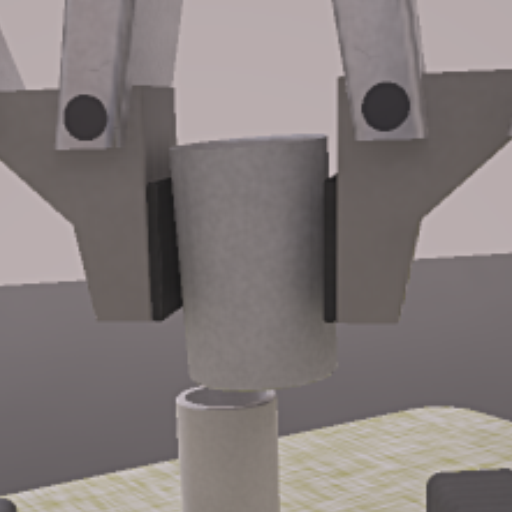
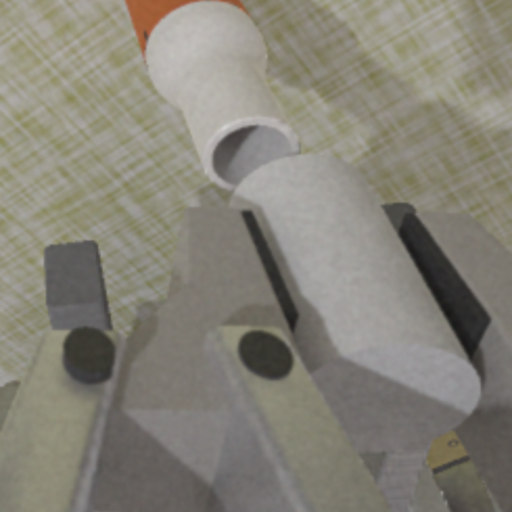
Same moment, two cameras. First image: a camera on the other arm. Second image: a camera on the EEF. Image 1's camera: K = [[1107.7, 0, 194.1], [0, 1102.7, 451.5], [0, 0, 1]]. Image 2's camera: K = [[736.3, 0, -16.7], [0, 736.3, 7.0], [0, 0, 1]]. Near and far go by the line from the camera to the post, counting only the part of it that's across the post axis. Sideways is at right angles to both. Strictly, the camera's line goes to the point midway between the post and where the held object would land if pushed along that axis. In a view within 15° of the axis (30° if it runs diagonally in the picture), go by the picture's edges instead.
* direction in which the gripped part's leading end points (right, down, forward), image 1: [0.08, 0.94, 0.32]
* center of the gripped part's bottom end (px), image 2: (297, 204)
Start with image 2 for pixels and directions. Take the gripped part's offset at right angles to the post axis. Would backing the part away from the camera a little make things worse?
Yes
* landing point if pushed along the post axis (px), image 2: (286, 182)
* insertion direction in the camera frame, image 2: [0.02, -0.47, 0.88]
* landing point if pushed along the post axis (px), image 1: (264, 404)
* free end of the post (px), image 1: (226, 395)
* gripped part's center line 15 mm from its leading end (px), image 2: (342, 306)
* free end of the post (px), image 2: (251, 156)
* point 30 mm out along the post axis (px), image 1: (215, 139)
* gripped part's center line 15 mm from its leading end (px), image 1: (254, 241)
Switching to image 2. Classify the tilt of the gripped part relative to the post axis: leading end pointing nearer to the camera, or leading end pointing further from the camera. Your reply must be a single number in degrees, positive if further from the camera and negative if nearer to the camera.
-1
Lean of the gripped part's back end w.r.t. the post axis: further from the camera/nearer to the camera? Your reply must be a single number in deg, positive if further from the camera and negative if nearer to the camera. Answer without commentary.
1
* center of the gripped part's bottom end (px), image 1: (263, 371)
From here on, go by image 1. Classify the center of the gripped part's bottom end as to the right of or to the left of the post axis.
right
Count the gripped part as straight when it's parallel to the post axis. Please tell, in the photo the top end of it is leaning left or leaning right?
left
